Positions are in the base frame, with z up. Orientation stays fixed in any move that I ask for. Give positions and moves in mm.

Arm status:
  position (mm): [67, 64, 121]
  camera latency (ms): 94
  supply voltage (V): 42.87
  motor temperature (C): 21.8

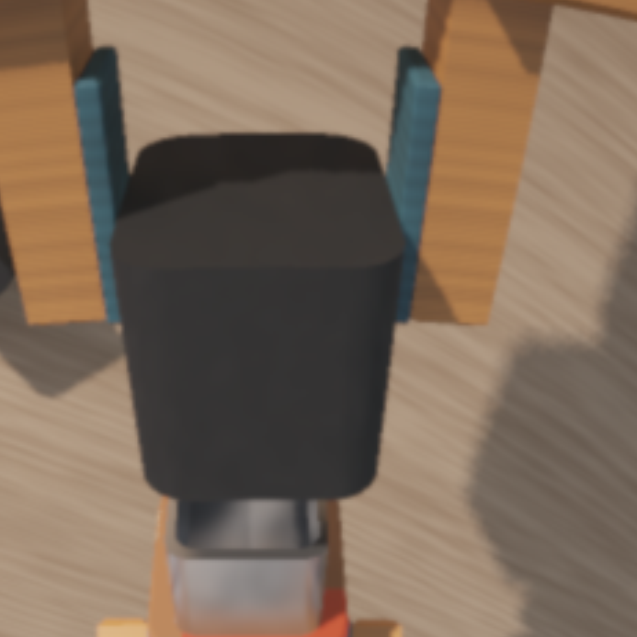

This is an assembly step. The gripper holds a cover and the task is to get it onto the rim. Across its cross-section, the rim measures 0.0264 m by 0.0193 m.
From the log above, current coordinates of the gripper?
[67, 64, 121]
